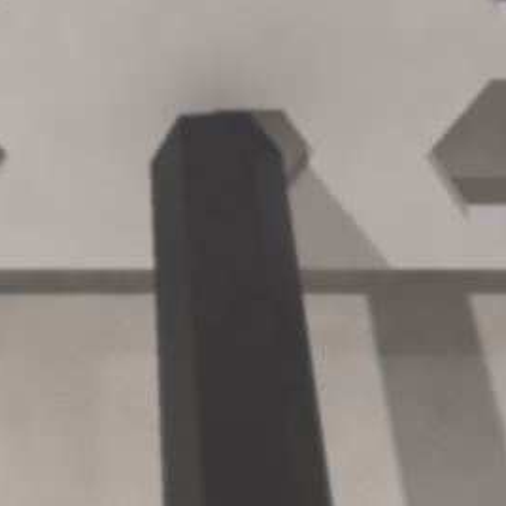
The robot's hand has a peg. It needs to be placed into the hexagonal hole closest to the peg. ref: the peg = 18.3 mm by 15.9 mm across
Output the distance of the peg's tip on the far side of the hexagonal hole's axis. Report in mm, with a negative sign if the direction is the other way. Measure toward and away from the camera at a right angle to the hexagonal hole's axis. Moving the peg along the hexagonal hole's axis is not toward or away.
-4.0
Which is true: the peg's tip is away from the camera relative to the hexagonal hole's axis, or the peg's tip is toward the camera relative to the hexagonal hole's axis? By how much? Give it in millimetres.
Toward, 4.0 mm
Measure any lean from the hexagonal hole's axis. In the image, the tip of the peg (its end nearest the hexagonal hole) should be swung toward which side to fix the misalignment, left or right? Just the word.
right
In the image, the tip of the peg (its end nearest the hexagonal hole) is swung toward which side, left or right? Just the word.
left
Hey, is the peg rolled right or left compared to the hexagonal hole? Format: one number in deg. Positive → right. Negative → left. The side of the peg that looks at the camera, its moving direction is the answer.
0
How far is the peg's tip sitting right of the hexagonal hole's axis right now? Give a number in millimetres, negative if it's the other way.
-4.8
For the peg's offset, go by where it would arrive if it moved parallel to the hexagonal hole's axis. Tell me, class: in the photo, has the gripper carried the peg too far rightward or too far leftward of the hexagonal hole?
It has carried it too far leftward.
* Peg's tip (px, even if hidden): [216, 155]
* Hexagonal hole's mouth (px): [250, 156]
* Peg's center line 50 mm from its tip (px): [243, 451]
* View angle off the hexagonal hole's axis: 41°
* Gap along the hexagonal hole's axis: 4.8 mm
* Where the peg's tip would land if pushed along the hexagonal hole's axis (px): [217, 132]
